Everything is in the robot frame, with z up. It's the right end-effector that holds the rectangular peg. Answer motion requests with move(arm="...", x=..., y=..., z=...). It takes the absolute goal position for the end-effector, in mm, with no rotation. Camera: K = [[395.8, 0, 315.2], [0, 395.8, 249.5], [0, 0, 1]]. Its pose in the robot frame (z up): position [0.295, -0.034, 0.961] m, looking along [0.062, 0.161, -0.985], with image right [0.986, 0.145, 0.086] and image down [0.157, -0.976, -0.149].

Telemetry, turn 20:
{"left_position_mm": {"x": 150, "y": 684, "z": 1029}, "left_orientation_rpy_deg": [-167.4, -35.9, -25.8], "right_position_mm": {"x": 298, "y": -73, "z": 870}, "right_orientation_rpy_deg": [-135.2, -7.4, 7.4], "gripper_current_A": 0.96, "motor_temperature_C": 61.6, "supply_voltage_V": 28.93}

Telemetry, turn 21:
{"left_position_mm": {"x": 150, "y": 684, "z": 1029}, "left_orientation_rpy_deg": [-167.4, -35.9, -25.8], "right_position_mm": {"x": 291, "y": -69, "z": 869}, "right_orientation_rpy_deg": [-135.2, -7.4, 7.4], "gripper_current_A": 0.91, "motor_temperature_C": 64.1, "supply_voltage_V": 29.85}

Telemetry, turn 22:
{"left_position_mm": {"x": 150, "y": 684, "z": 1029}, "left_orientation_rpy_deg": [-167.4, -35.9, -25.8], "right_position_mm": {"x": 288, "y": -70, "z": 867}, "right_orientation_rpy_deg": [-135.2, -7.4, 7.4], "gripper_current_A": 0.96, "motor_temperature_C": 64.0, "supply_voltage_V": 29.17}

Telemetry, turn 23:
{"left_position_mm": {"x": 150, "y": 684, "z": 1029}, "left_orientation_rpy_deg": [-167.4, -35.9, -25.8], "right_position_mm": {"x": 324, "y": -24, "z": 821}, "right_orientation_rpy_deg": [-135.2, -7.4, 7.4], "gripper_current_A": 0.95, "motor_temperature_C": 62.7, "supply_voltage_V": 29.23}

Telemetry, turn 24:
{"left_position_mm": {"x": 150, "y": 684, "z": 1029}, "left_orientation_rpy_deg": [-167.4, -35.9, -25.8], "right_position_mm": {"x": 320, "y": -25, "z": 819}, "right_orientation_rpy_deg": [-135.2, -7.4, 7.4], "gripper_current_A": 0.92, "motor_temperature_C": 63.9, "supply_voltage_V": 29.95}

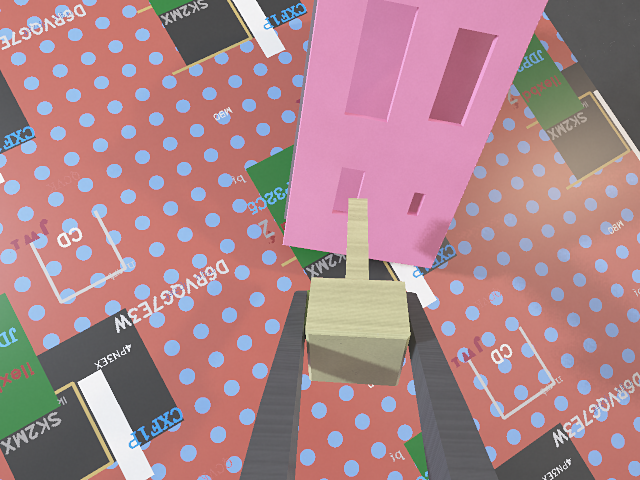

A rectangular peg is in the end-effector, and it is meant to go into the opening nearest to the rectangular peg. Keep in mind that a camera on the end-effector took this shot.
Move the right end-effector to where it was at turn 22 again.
move(arm="right", x=288, y=-70, z=867)
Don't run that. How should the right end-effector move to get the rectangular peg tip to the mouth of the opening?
move(arm="right", x=316, y=-12, z=809)
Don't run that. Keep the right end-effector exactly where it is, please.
move(arm="right", x=320, y=-25, z=819)
